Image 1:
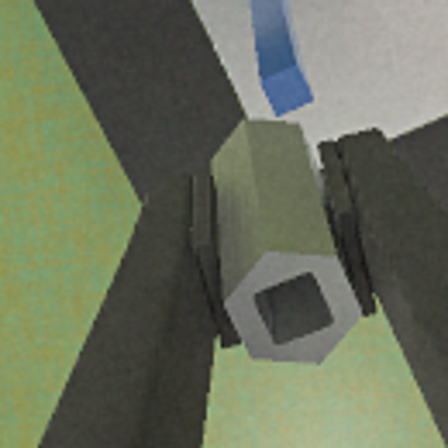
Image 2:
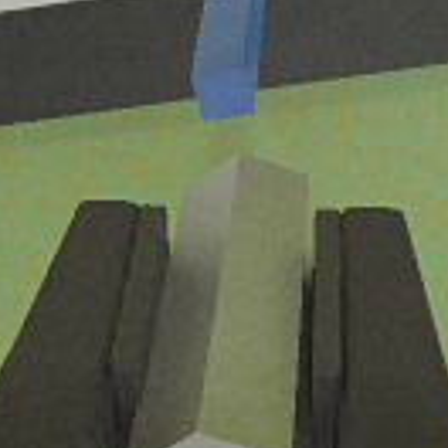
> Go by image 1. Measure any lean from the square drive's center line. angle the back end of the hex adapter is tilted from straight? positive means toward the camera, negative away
-1.6°
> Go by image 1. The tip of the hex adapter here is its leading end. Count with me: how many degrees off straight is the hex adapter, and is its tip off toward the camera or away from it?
1.6 degrees, toward the camera.
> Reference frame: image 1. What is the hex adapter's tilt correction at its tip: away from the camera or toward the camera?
The tip needs 1.6° away from the camera.
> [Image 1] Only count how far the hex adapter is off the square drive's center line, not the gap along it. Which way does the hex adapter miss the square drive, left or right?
left
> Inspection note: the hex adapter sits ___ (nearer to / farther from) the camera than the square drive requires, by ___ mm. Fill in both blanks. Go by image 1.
Farther from, 1.3 mm
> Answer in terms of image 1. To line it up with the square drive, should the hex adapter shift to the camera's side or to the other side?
the camera's side
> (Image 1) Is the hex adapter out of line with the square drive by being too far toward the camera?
No
